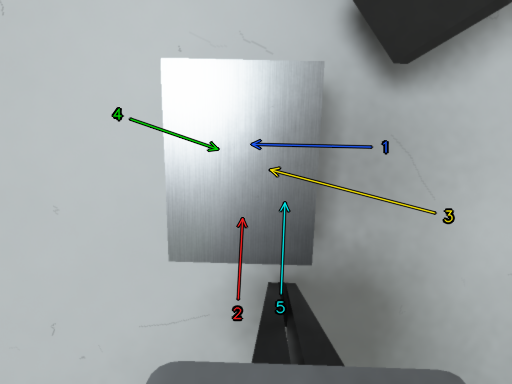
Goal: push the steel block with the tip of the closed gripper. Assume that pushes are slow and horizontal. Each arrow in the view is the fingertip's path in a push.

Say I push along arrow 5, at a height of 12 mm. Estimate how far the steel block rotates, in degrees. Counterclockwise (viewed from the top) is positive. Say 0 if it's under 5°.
11
